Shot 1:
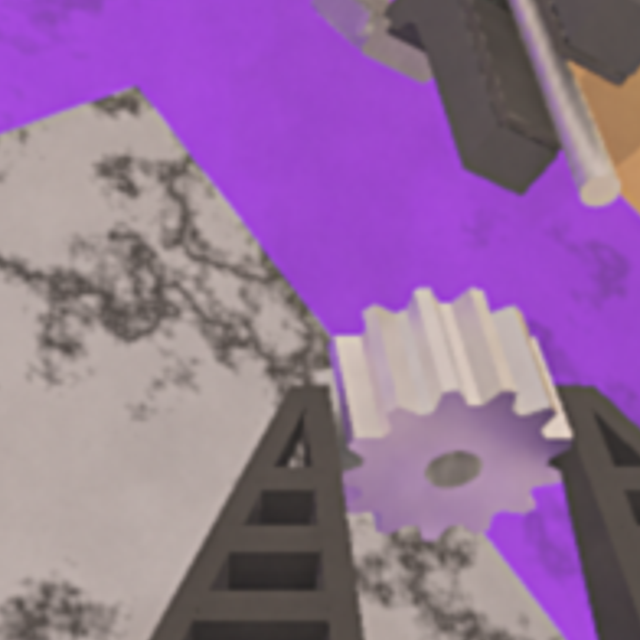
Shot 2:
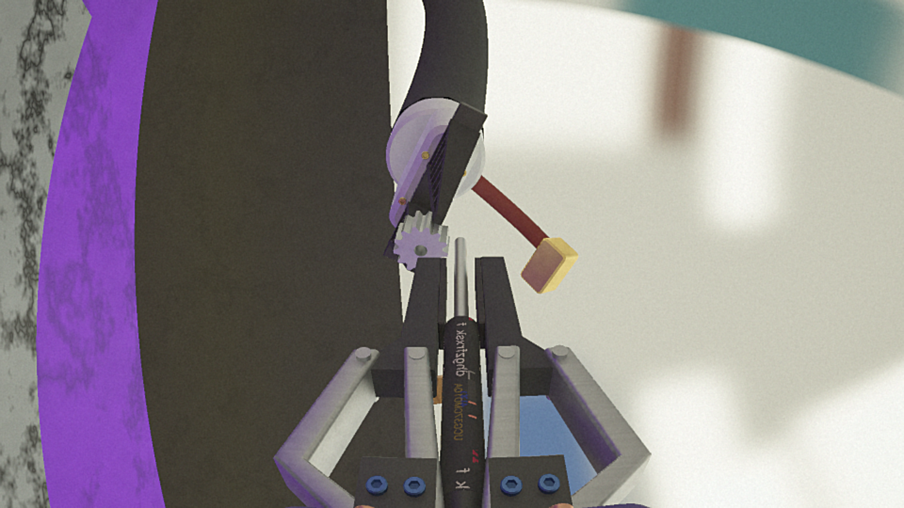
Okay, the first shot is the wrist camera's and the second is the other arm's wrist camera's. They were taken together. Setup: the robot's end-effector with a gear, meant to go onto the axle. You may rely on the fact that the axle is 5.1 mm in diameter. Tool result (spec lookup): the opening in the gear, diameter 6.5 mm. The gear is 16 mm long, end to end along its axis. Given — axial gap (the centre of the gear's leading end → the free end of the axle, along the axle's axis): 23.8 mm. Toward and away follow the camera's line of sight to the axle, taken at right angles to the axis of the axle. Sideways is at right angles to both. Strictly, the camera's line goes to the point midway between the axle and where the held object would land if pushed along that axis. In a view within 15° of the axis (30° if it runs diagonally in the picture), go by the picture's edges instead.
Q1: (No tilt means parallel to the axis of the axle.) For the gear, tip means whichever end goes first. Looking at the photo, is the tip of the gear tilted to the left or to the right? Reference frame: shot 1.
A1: To the left.
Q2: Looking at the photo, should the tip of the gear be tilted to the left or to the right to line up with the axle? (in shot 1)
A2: To the right.
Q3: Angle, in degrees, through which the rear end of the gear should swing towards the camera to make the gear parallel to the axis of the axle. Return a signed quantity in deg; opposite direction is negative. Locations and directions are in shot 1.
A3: 0.0
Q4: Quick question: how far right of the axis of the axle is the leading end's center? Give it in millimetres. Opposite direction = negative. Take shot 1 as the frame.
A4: -26.1
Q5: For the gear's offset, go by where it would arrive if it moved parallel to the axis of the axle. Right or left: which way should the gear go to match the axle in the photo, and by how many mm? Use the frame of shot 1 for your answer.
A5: Right, 26.1 mm
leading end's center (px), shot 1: (426, 369)
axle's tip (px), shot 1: (600, 191)
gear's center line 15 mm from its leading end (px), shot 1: (451, 463)
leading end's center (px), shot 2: (420, 250)
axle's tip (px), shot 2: (460, 242)
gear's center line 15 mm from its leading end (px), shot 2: (423, 234)
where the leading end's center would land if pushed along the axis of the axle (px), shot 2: (417, 278)
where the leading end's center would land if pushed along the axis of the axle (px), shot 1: (401, 241)
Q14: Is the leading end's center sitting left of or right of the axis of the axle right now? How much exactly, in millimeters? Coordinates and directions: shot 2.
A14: left, 17.4 mm
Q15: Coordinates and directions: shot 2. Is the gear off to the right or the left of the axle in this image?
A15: The left
